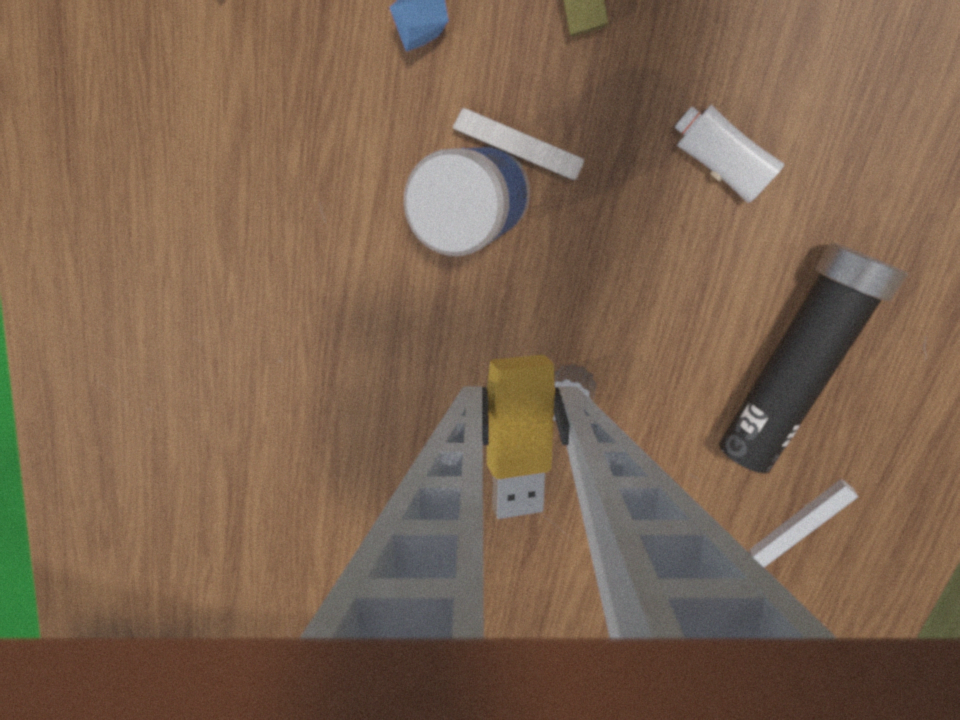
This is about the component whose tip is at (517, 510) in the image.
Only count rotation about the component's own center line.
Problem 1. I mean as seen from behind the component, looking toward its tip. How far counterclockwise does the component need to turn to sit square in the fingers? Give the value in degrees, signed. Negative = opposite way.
-15

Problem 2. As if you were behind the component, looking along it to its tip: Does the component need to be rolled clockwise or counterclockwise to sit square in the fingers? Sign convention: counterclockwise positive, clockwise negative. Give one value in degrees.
-15
